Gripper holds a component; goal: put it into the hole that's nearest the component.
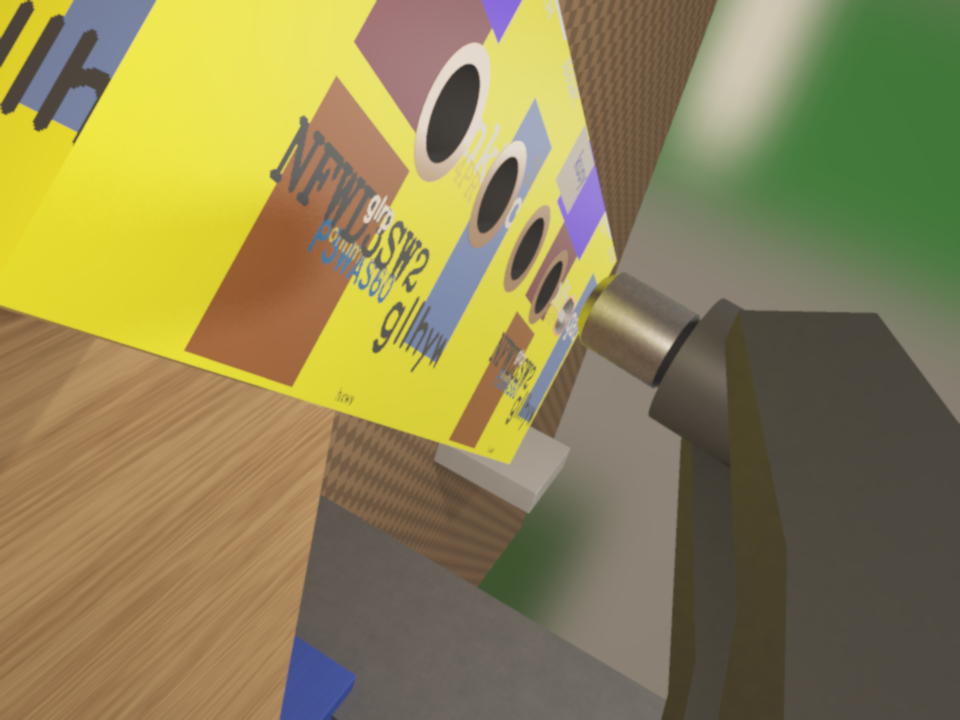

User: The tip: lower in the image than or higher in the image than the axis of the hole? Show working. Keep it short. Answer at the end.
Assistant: Tip at x=593, y=302, hole at x=497, y=195
Gap along the axis ≈ 19.1 mm
Pushed straight in, it lands at x=468, y=243
Its miss has a component of 55.6 px toward the bottom of the picture
Scale that way ≈ 7.37 px/mm
Offset = 55.6 / 7.37 = 7.5 mm
Answer: lower
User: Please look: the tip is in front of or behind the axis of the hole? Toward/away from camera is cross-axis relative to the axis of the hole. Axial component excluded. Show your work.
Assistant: Tip at x=593, y=302, hole at x=497, y=195
Gap along the axis ≈ 19.1 mm
Pushed straight in, it lands at x=468, y=243
Its miss has a component of 6.9 px toward the viewer
Scale that way ≈ 2.39 px/mm
Offset = 6.9 / 2.39 = 2.9 mm
Answer: in front
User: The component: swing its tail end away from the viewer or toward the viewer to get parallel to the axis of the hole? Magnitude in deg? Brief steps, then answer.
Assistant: Tip at x=593, y=302
10 mm back along its center line: x=659, y=341
If it were straight, that would be at x=664, y=335
The difference has a component of 0.7 px toward the viewer
At about 0.84 px/mm, that's 0.7 / 0.84 = 0.8 mm
Its tail end leans asin(0.8 / 10) = 5° that way, so its tip points away from the viewer
Answer: 5° away
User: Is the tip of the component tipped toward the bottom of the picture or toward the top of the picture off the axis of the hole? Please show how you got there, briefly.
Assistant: Tip at x=593, y=302
10 mm back along its center line: x=659, y=341
If it were straight, that would be at x=664, y=335
The difference has a component of 7.4 px toward the bottom of the picture
At about 7.93 px/mm, that's 7.4 / 7.93 = 0.9 mm
Its tail end leans asin(0.9 / 10) = 5° that way, so its tip points toward the top of the picture
Answer: up
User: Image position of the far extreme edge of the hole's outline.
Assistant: x=509, y=201
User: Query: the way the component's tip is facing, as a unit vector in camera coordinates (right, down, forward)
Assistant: [-0.79, -0.52, 0.34]
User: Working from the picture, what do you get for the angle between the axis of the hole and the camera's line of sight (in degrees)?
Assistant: 71
